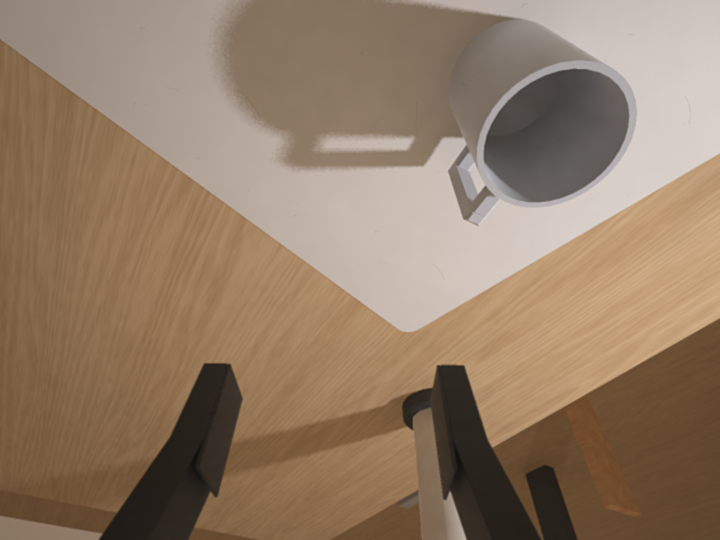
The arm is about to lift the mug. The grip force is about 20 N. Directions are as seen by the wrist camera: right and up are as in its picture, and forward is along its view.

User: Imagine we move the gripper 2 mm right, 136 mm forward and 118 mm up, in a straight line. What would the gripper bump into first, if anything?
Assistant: Nothing
